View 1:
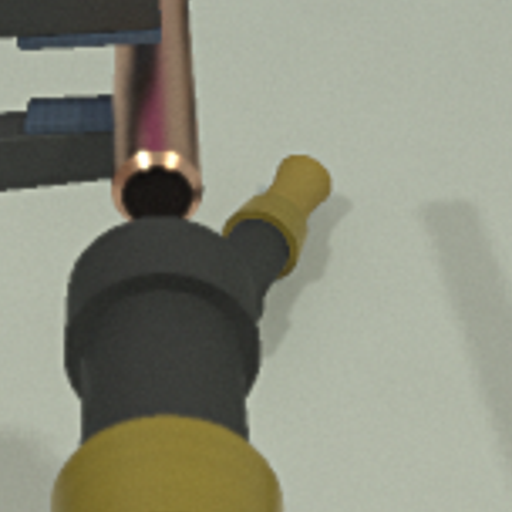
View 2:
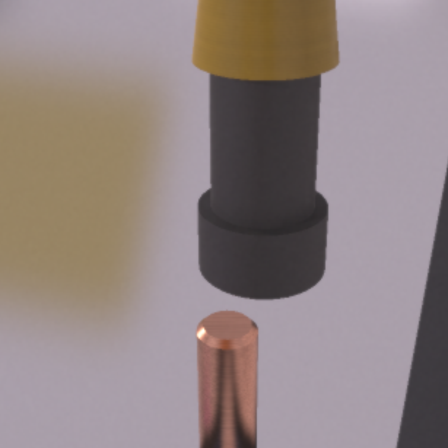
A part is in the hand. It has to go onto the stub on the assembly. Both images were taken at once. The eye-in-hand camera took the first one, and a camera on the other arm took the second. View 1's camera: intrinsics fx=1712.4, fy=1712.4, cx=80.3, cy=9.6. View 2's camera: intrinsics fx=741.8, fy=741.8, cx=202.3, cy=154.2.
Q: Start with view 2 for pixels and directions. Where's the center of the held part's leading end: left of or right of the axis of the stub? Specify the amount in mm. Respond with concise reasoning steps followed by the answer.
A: Leading end at x=261, y=265, stub at x=227, y=324
Gap along the axis ≈ 10.5 mm
Pushed straight on, it lands at x=260, y=324
Its miss has a component of 33.2 px right
Scale that way ≈ 6.55 px/mm
Offset = 33.2 / 6.55 = 5.1 mm
So: Right, 5.1 mm
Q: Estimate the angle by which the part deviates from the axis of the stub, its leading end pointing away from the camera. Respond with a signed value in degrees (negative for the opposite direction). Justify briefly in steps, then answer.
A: If it were straight, the part would be seen about 59° from end-on
It's seen about 59° from end-on
Its tail end leans 59 - 59 = 0°
So: 0
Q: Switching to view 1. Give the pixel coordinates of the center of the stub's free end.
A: x=157, y=196
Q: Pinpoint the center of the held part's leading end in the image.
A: x=160, y=295
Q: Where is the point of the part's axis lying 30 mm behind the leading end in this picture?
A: x=166, y=500
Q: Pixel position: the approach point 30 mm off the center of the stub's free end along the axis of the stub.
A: x=162, y=373
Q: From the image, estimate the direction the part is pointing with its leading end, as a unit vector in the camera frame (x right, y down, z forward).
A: [0.03, -0.42, 0.91]
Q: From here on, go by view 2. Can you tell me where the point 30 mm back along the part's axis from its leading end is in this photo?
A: x=264, y=68
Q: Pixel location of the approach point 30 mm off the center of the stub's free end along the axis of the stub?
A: x=226, y=142
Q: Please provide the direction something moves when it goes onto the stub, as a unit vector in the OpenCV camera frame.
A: [0.02, 0.92, 0.39]
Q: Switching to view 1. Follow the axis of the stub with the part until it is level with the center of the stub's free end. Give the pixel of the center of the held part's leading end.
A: x=158, y=238
